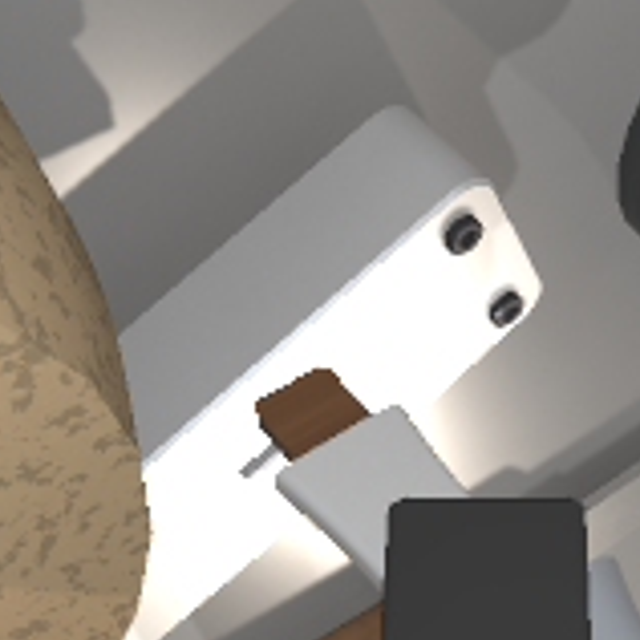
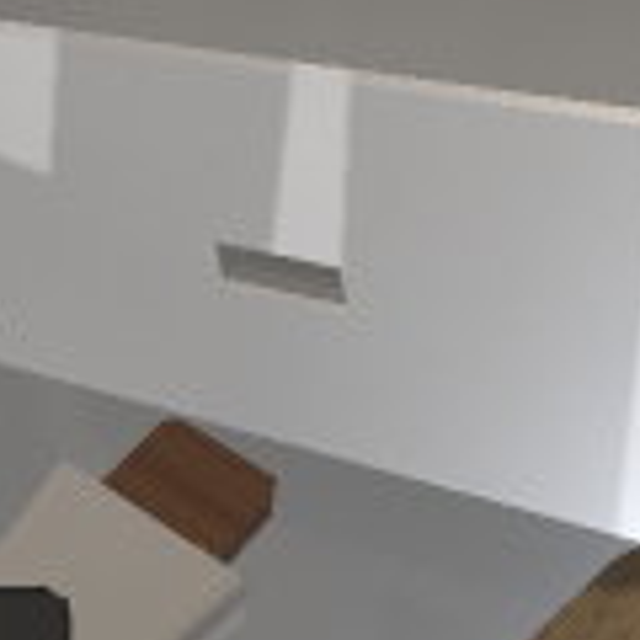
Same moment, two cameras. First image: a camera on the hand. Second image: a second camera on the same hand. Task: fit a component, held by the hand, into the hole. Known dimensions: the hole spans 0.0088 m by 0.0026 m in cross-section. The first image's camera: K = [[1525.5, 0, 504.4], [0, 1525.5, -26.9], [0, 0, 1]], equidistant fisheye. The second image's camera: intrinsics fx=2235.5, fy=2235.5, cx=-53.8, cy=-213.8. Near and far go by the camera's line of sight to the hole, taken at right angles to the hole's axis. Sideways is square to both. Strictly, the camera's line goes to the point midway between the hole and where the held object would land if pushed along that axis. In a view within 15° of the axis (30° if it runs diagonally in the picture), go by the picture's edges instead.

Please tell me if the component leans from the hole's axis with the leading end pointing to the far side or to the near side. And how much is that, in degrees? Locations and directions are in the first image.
0 degrees
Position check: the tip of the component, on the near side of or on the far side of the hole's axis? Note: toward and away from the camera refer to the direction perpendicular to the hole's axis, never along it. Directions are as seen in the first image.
near side
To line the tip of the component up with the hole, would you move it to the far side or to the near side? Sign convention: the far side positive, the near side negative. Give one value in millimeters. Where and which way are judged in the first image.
12.3
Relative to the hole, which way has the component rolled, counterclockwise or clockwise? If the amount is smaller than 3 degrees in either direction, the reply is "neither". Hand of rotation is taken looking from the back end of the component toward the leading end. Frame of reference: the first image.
clockwise
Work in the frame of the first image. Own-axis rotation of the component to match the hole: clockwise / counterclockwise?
counterclockwise
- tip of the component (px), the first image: [287, 388]
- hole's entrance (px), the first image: [279, 445]
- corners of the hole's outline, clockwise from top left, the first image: [241, 470], [307, 412], [317, 421], [251, 479]
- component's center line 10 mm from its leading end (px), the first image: [350, 460]
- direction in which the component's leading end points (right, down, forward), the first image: [-0.64, -0.49, 0.60]
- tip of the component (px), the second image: [225, 457]
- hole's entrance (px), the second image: [276, 276]
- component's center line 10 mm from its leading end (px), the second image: [131, 558]
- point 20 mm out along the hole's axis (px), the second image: [74, 478]
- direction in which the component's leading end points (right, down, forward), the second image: [0.64, -0.39, 0.66]
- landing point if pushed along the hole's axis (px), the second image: [253, 427]
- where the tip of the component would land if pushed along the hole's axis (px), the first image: [268, 367]
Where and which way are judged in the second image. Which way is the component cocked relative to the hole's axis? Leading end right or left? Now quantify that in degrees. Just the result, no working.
0 degrees
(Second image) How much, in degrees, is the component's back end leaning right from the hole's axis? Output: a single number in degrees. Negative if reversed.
0
